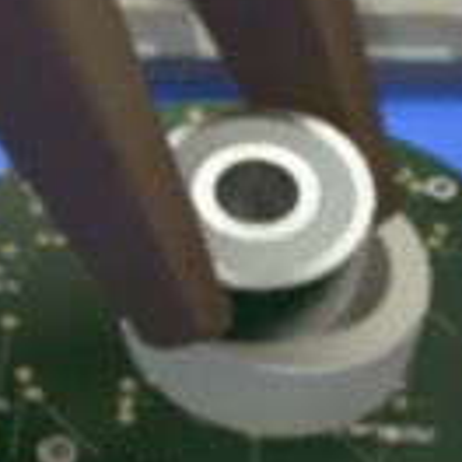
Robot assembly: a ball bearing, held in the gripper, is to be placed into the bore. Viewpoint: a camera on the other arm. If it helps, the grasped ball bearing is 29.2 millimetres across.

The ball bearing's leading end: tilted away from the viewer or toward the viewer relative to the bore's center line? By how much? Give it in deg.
Away, 9.1 degrees
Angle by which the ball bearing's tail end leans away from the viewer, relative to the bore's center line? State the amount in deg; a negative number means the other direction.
-9.1
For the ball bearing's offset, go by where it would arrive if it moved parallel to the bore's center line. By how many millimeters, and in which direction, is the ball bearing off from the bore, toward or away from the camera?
5 mm toward the camera
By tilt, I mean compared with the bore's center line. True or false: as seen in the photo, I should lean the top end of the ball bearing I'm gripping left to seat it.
False
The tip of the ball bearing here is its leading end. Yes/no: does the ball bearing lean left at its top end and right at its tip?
yes
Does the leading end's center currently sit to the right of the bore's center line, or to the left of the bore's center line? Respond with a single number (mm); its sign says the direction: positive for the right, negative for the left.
-4
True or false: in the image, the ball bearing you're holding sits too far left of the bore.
True
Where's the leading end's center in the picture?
(253, 251)
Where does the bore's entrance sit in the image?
(282, 254)
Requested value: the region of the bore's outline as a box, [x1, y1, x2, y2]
[171, 179, 392, 338]
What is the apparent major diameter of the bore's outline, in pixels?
224 px
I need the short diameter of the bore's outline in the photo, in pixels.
154 px
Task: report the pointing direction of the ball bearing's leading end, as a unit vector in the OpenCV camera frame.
[0.07, 0.65, 0.76]
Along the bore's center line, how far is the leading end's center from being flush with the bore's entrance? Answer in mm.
4 mm
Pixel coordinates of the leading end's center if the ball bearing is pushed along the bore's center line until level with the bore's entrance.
(248, 273)
